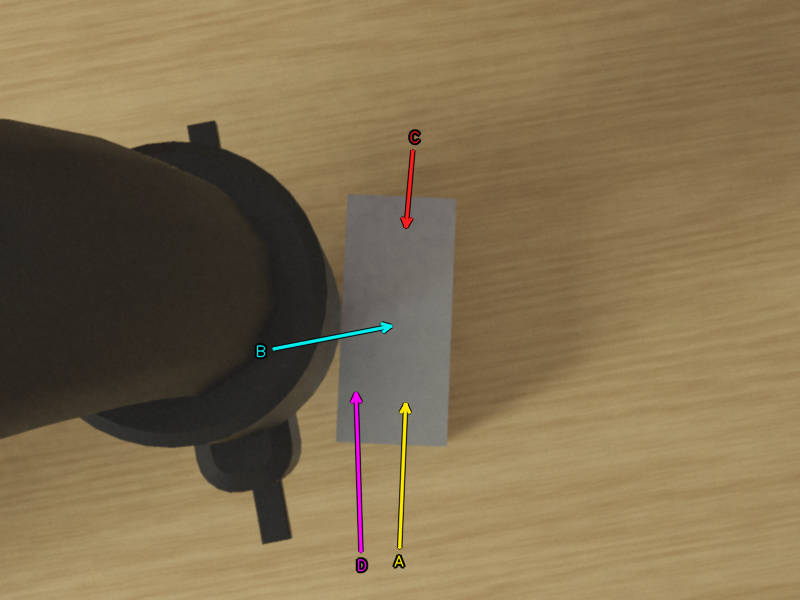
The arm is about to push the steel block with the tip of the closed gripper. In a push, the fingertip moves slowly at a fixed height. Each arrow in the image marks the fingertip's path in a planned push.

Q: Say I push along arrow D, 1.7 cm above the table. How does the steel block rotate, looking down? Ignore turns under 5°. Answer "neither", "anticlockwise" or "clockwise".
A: clockwise
